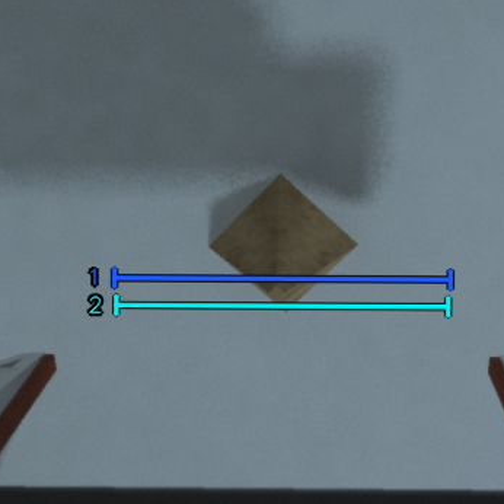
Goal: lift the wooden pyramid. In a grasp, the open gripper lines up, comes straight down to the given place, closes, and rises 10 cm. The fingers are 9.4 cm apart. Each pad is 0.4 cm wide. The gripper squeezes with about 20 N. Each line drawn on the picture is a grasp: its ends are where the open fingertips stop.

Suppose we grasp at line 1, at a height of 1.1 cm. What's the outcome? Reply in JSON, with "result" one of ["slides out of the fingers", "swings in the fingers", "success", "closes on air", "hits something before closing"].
{"result": "slides out of the fingers"}
